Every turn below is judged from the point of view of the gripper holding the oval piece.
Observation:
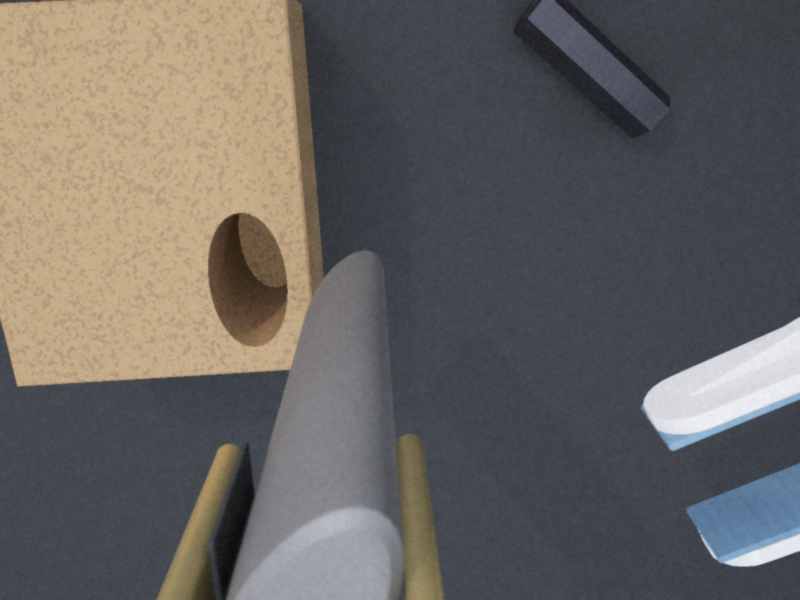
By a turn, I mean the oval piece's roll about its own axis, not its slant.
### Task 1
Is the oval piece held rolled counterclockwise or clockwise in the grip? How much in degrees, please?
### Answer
clockwise, 32 degrees
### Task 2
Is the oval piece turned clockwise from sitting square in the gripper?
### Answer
yes
